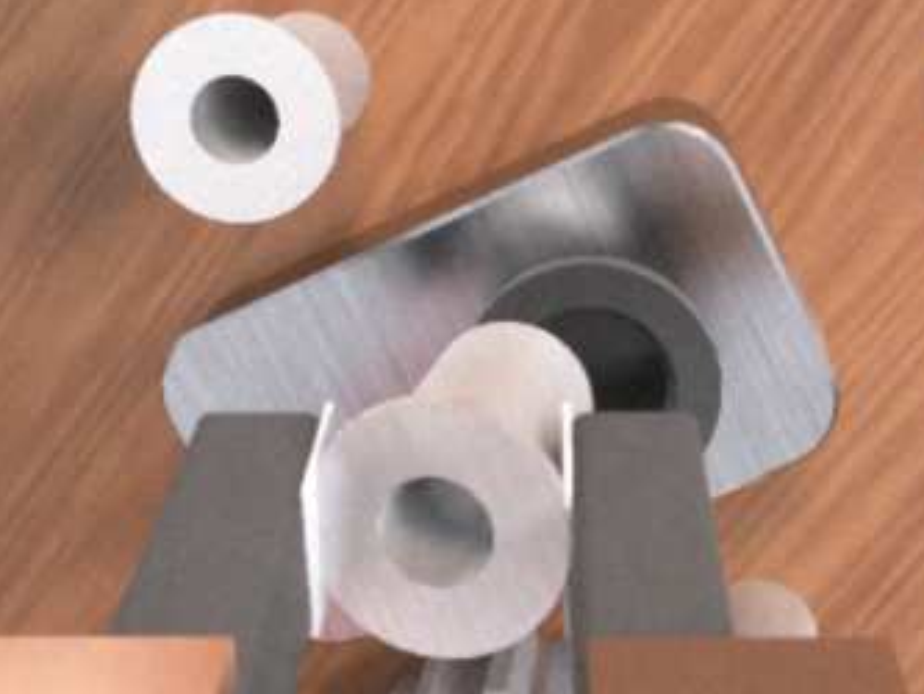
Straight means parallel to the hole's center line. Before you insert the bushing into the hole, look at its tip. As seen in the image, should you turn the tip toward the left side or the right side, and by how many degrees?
The left side, 5.6 degrees

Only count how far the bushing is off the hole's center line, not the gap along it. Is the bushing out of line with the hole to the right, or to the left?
left

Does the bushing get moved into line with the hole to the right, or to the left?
right

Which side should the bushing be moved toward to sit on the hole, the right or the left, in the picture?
right

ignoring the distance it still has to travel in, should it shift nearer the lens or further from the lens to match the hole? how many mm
further from the lens, 5.1 mm

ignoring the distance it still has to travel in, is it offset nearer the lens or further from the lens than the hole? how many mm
nearer the lens, 5.1 mm

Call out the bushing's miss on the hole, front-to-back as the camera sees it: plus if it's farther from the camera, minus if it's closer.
-5.1 mm
